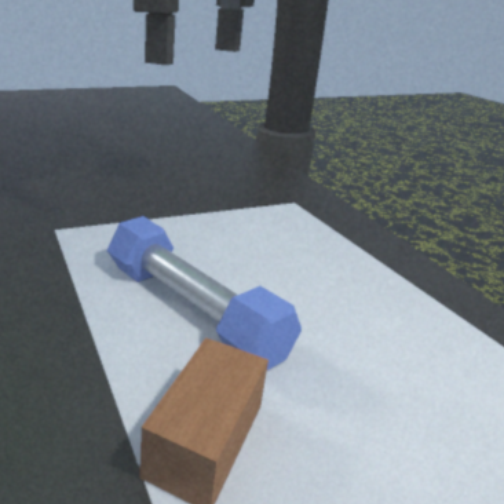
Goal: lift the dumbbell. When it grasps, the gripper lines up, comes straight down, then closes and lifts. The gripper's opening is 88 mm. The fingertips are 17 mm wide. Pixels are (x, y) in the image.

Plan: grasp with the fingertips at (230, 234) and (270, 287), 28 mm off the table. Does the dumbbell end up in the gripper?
No.
